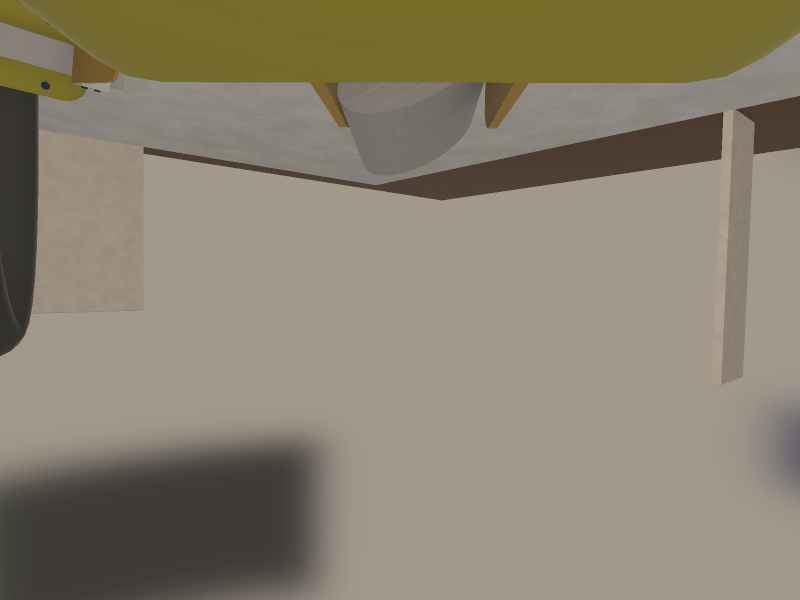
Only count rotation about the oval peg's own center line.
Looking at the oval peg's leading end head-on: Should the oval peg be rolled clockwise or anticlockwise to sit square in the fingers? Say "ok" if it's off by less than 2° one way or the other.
anticlockwise
